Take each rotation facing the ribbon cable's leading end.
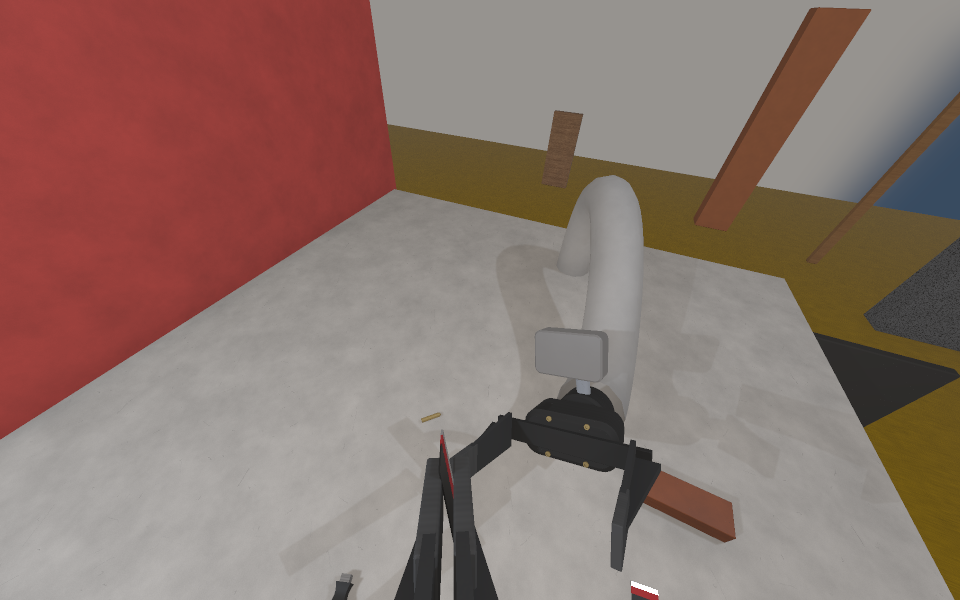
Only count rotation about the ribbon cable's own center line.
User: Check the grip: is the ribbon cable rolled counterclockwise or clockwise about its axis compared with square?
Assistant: clockwise

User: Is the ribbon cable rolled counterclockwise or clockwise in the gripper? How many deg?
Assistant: clockwise, 10°
